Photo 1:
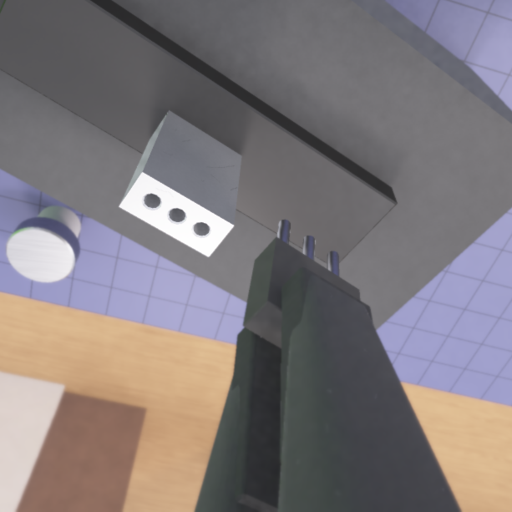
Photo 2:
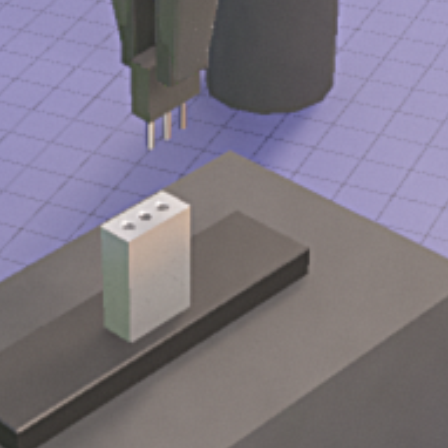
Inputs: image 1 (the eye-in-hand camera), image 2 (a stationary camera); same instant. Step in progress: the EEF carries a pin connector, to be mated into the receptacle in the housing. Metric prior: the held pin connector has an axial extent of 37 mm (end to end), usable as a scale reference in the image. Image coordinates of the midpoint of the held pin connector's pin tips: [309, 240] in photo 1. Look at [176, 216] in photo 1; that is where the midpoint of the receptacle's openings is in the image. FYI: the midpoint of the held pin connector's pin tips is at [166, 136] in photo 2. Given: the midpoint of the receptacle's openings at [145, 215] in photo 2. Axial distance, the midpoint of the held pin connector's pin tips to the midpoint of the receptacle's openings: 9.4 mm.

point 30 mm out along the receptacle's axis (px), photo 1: [157, 286]
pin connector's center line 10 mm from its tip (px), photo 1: [307, 263]
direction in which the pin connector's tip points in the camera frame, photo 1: [0.10, -0.51, 0.85]
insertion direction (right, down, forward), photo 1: [0.02, -0.51, 0.86]
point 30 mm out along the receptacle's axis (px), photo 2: [144, 141]
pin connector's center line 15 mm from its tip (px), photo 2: [166, 102]
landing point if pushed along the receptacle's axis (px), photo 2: [166, 159]
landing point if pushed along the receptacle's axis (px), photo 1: [307, 220]

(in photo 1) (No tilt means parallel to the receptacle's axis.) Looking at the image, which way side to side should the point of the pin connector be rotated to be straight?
Left

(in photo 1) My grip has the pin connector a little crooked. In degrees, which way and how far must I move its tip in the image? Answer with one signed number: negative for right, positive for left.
5°

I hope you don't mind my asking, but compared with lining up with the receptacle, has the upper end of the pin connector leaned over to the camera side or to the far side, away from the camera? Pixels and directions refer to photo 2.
Camera side

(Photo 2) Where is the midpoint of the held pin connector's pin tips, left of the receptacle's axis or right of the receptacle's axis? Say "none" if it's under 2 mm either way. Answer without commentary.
right
